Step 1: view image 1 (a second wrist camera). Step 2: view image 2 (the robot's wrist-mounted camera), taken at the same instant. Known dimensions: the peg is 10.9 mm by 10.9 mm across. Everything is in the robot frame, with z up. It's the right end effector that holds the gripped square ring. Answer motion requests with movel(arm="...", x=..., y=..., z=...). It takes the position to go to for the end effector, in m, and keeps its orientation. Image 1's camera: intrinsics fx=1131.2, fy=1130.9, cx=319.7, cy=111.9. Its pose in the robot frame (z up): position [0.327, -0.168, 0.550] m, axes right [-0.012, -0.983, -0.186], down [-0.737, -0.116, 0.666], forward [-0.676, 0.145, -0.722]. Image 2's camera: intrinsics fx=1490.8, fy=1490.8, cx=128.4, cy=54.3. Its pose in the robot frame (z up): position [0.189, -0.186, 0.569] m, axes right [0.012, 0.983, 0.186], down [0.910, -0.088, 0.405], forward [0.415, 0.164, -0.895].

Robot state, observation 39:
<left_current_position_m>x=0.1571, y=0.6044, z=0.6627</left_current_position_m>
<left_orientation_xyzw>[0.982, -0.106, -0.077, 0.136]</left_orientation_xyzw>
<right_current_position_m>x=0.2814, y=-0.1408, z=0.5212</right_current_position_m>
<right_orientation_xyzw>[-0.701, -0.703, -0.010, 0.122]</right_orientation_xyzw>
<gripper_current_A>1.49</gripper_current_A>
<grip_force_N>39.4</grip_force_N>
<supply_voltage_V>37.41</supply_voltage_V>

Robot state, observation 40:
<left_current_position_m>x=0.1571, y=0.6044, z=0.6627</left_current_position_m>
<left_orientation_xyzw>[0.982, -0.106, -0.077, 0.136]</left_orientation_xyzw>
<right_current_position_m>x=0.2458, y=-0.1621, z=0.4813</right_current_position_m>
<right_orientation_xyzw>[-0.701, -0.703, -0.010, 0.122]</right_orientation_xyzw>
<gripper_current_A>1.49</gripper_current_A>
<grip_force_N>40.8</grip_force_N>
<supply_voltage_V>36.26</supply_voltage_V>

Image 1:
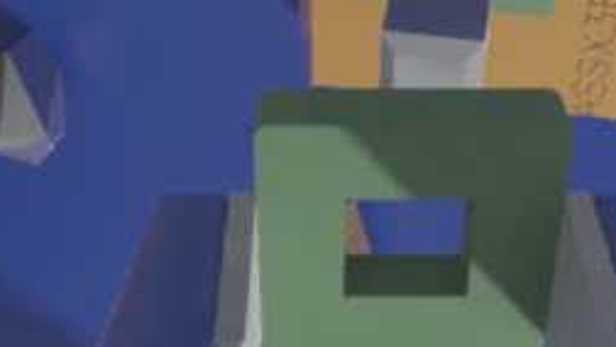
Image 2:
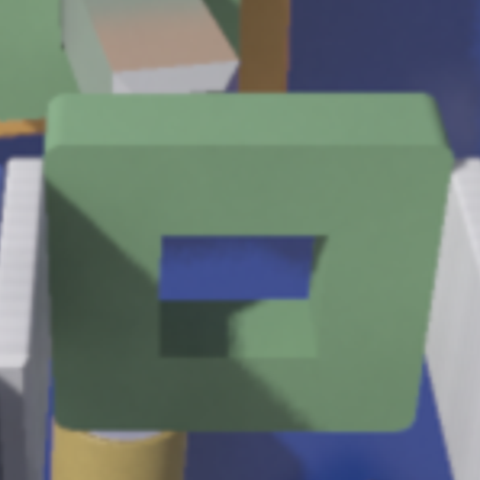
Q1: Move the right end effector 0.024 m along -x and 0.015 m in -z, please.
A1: movel(arm="right", x=0.2218, y=-0.1621, z=0.4663)

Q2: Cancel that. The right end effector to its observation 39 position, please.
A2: movel(arm="right", x=0.2814, y=-0.1408, z=0.5212)

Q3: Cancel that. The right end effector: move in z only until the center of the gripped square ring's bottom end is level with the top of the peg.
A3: movel(arm="right", x=0.2458, y=-0.1621, z=0.4635)
